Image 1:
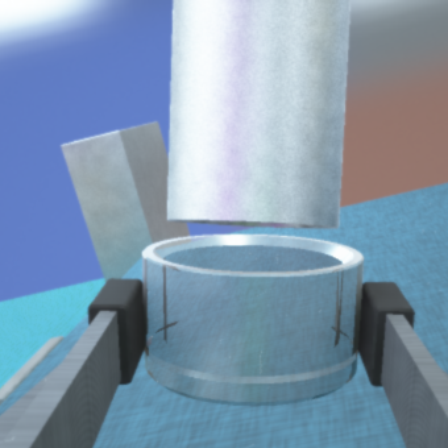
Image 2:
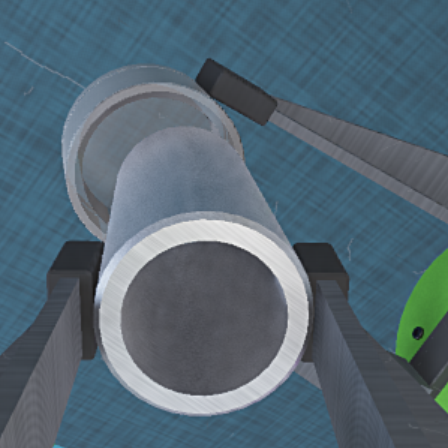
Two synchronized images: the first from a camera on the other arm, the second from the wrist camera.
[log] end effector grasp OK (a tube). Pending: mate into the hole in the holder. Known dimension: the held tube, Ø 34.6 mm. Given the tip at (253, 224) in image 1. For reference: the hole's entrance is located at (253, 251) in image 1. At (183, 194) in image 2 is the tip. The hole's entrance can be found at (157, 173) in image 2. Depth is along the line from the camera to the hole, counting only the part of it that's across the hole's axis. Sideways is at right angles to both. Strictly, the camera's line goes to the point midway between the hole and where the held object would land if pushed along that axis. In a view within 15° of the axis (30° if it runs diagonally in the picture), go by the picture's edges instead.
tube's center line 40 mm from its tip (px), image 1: (261, 19)
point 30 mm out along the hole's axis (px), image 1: (256, 105)
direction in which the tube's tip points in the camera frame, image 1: [-0.04, 0.99, 0.10]
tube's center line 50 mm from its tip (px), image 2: (193, 254)
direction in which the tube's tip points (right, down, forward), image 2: [-0.05, -0.34, 0.94]
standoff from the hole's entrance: 0.7 cm
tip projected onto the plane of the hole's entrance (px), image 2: (178, 185)
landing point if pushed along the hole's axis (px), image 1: (252, 257)

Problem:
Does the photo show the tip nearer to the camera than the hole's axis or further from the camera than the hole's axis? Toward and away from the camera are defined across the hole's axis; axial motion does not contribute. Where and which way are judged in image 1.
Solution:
nearer

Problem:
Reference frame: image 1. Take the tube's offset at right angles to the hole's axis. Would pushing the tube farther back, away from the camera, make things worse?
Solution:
No

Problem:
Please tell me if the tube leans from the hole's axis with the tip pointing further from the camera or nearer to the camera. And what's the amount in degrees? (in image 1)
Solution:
nearer, 10°

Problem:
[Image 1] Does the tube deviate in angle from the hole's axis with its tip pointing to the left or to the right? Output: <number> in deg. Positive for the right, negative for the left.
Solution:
-1

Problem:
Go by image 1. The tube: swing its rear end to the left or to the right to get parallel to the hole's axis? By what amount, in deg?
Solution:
left, 1°
